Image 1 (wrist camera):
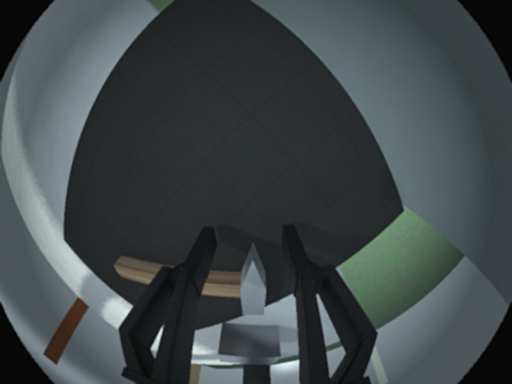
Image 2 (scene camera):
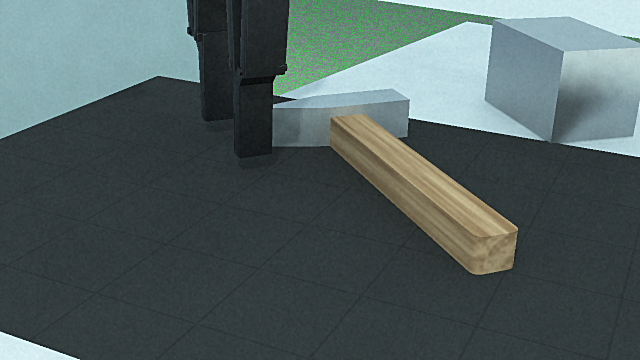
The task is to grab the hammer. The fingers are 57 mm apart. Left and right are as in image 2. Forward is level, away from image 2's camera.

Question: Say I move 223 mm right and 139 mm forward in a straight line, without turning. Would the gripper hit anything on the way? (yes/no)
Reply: yes
